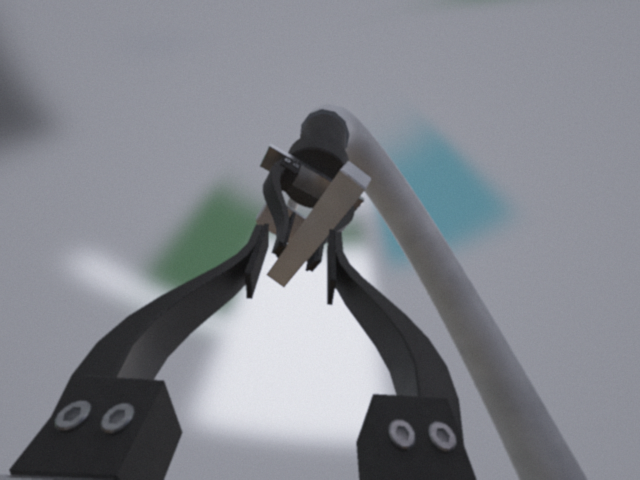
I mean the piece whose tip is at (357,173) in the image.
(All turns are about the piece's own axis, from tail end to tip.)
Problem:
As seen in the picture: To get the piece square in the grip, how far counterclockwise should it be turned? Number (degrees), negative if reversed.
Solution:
16
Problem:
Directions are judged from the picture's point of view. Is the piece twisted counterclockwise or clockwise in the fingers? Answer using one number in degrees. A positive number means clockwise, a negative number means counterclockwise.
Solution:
16
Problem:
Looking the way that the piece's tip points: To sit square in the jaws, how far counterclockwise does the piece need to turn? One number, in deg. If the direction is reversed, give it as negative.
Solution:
-16
